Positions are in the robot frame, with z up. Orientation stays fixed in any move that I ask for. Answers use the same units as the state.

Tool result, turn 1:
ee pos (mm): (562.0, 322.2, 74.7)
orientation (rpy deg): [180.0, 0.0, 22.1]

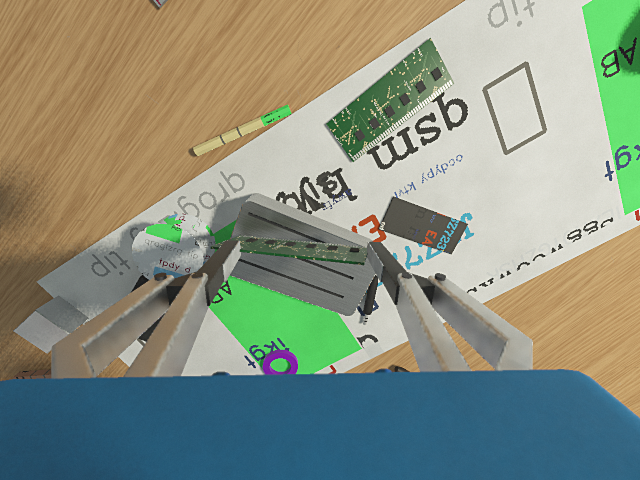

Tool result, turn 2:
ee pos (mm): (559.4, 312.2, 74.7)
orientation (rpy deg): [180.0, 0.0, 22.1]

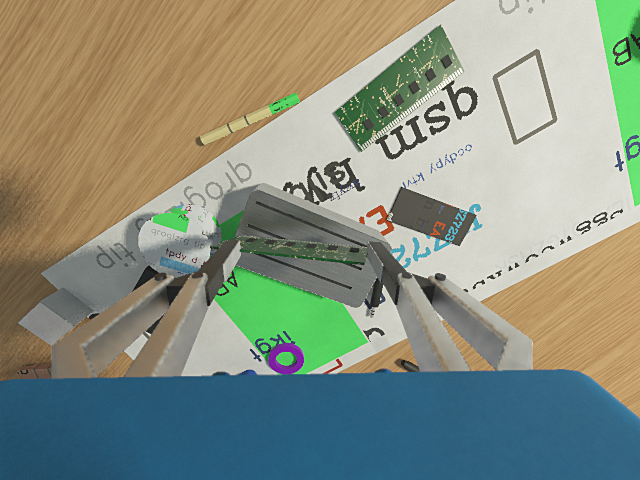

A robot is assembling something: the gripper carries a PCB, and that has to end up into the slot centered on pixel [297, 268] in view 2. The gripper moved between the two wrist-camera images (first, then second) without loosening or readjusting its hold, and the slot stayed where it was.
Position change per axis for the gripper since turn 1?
(-2.6, -10.0, 0.0)
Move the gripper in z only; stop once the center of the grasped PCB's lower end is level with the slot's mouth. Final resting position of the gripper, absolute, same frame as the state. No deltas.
(559.4, 312.2, 58.9)
